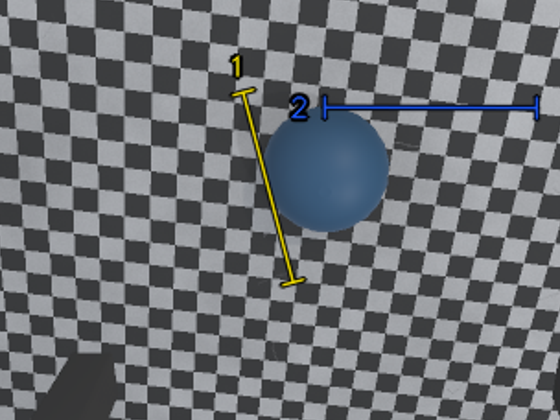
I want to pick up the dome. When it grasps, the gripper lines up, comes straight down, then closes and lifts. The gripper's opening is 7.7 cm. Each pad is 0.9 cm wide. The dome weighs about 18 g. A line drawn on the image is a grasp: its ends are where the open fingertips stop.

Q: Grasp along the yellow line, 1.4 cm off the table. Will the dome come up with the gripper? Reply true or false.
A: false
